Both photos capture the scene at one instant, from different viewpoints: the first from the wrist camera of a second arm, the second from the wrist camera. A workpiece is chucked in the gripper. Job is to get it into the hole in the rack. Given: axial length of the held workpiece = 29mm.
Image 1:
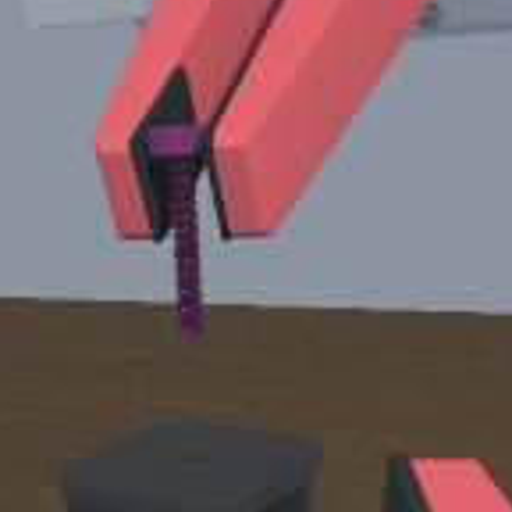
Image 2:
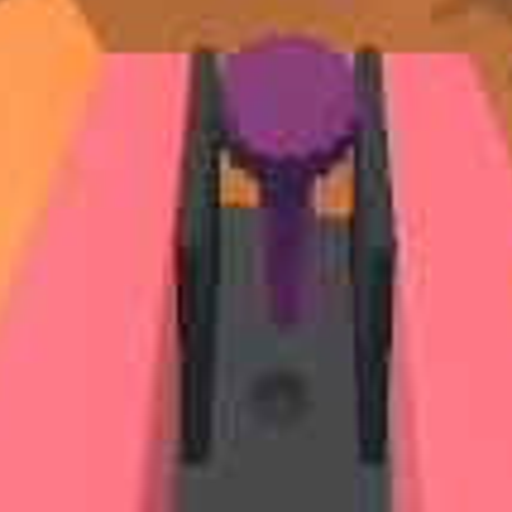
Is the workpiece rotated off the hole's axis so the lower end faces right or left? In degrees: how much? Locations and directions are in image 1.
2° right
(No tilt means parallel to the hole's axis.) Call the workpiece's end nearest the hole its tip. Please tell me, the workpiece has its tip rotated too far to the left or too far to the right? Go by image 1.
Too far to the right.
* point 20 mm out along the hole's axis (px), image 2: (270, 296)
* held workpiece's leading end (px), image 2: (285, 306)
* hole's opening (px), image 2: (281, 400)
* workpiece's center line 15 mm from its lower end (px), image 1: (185, 230)
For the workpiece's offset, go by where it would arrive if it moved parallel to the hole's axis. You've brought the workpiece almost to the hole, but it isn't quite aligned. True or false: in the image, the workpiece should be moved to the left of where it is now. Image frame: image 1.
False
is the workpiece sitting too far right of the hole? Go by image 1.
no
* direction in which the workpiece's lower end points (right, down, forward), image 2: [0.00, 0.54, 0.84]
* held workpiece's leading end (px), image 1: (191, 335)
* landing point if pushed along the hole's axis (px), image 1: (192, 454)
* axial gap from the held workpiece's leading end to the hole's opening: 18 mm
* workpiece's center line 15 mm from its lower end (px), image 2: (285, 208)
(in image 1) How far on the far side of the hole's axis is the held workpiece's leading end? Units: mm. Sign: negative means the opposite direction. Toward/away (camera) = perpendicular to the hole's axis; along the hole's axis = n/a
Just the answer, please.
0
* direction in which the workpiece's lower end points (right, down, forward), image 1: [0.08, 0.94, 0.33]
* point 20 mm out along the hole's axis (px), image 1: (198, 323)
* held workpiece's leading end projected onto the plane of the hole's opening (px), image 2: (293, 401)
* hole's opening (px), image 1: (199, 455)
